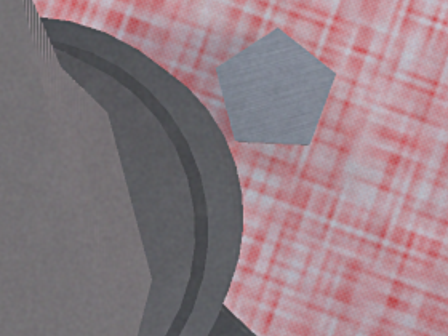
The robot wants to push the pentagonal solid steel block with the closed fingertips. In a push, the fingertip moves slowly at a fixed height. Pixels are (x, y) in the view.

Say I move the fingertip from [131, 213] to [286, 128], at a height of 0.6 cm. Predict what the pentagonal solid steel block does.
It slides, and turns counterclockwise by about 30° (seen from above).
